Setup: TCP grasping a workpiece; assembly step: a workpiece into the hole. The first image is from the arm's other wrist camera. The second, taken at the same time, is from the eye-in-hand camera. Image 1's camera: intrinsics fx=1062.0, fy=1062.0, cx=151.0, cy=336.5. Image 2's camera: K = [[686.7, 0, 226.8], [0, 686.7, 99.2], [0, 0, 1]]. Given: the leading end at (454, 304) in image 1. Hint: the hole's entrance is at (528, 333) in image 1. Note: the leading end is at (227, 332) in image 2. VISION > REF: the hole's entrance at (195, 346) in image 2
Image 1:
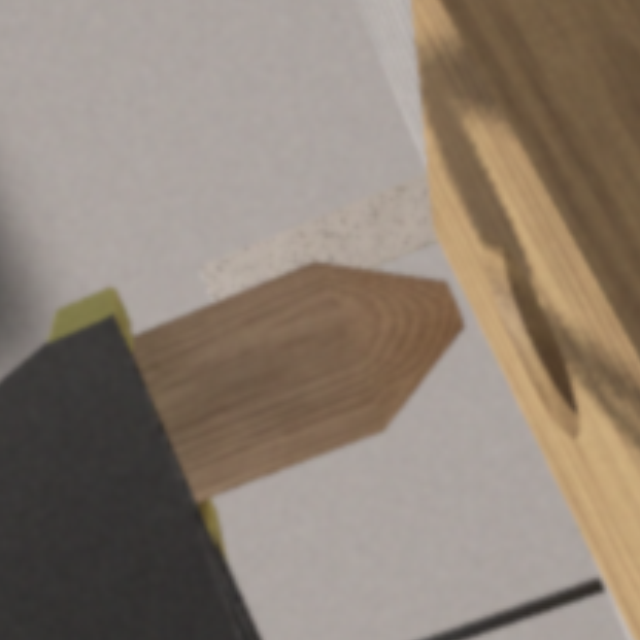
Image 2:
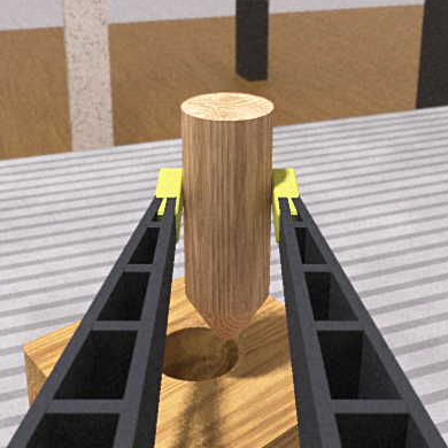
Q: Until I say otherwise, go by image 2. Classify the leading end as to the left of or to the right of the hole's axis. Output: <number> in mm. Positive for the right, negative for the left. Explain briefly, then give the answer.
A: Leading end at (227, 332), hole at (195, 346)
Gap along the axis ≈ 7.7 mm
Pushed straight in, it lands at (227, 357)
Its miss has a component of 31.3 px to the right
Scale that way ≈ 3.68 px/mm
Offset = 31.3 / 3.68 = 8.5 mm
So: 8.5
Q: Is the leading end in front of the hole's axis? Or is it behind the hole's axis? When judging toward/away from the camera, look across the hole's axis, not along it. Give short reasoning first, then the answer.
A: Image 2: leading end at (227, 332), hole at (195, 346)
Image 1: leading end at (454, 304), hole at (528, 333)
Let g be the gap along the axis, d the offset away from image 2's camera, and s the offset to the right in image 2
s ≈ 8.5 mm
In image 2 it looks 3.2 mm out along the axis: 0.8 g + 0.6 d - 0.02 s = 3.2
In image 1 it looks 6.3 mm out along the axis: 0.98 g + 0.17 d - 0.06 s = 6.3
Solving: g = 7.8 mm, d = -4.7 mm
So: in front
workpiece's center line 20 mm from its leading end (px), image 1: (296, 366)
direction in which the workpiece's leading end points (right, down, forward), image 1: [0.92, -0.37, -0.14]
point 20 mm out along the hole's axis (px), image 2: (194, 282)
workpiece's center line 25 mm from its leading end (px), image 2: (227, 248)
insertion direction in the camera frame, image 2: [0.00, 0.96, 0.29]
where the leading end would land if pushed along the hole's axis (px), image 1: (517, 279)
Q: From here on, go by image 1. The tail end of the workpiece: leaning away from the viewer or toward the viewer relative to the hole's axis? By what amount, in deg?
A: 0°
